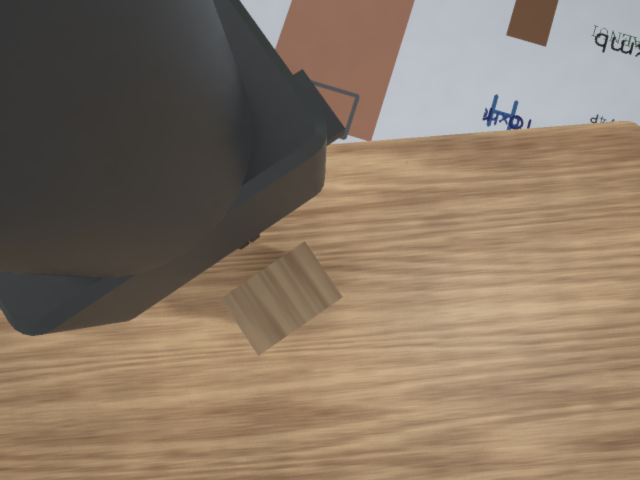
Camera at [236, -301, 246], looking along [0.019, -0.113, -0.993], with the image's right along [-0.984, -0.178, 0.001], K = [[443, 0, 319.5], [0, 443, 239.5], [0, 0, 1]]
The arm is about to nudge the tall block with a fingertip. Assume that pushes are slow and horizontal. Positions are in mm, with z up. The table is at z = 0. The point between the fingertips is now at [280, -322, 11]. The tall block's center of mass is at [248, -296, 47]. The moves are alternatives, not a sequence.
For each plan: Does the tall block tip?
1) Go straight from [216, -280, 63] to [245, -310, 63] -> Yes
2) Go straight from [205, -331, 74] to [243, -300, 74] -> Yes
